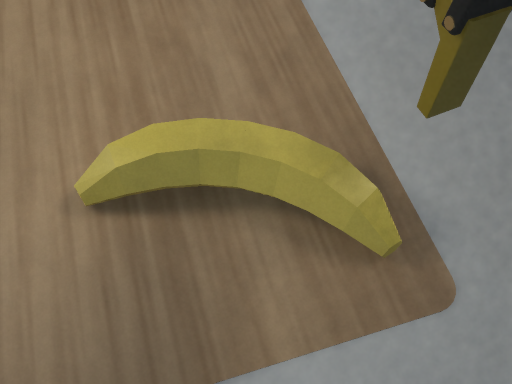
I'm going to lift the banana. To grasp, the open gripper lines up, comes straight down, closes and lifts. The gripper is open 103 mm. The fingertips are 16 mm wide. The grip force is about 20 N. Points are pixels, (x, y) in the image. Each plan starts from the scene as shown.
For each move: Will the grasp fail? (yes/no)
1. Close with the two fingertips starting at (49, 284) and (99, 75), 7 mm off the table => yes
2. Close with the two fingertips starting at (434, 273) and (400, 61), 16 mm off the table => yes
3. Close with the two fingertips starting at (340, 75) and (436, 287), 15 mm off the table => yes
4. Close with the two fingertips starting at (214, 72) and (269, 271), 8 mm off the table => no
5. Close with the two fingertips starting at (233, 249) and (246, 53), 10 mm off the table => no
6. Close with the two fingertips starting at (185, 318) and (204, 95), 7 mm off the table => no
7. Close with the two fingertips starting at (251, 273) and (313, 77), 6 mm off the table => no
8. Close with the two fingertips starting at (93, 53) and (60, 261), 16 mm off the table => yes
